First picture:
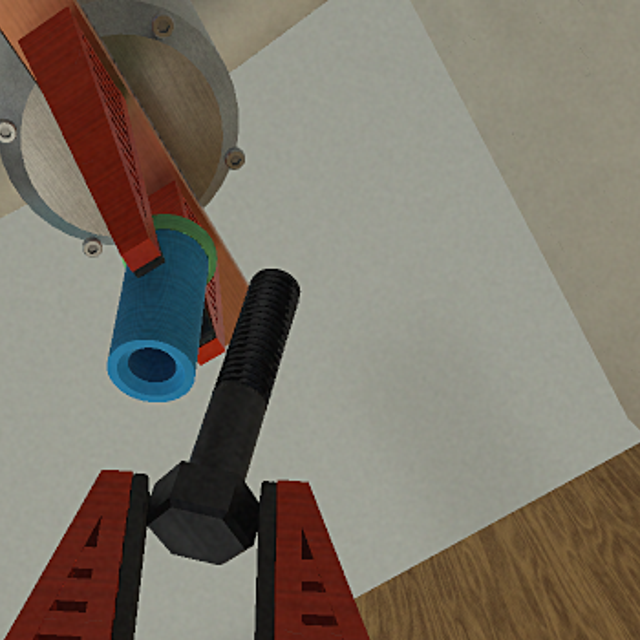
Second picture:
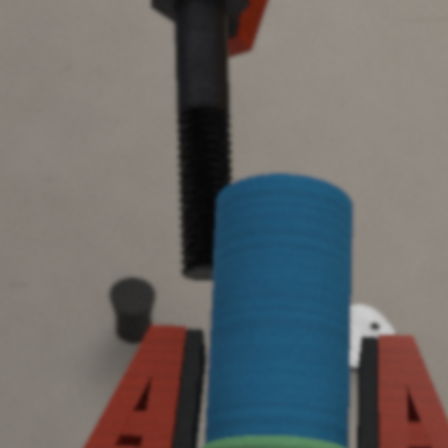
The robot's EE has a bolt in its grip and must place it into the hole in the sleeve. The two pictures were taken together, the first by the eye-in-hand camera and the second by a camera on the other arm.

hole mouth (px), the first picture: [151, 372]
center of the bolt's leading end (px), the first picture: [275, 288]
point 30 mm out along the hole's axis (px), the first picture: [129, 512]
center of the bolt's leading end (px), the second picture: [208, 275]
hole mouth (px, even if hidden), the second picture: [285, 206]
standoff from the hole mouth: 3.5 mm
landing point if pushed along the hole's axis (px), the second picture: [207, 298]
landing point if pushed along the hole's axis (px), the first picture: [276, 272]

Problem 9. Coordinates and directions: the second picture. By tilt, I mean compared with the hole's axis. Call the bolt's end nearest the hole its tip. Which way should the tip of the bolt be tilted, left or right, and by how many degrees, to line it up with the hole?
Left, 4 degrees

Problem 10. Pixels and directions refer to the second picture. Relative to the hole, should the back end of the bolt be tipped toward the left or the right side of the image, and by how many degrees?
Toward the right side, 4 degrees

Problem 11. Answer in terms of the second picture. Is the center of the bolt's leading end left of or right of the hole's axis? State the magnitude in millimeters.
left, 9.3 mm

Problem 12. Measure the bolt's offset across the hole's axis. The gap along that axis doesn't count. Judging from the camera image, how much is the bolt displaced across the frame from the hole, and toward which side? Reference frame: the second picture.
9.3 mm toward the left

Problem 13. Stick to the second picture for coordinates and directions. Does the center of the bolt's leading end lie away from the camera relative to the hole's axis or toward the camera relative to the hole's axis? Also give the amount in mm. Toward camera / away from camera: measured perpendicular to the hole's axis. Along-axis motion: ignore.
away, 29.8 mm

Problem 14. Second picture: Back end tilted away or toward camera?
toward

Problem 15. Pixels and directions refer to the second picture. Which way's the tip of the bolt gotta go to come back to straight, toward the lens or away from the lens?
Toward

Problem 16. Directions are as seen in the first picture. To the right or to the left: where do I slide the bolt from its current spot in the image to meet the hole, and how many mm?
To the left, 18.5 mm
